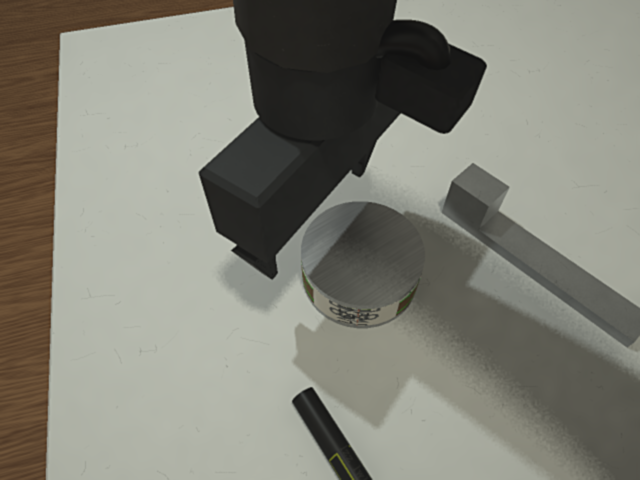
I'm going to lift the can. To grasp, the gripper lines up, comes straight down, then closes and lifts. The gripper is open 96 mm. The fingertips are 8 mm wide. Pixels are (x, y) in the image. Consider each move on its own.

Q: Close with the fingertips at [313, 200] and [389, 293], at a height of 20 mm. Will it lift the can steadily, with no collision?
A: No

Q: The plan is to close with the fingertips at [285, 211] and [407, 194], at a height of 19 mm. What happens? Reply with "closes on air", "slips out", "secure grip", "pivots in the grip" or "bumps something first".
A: closes on air

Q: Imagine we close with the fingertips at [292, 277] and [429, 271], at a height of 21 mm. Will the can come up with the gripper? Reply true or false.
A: true
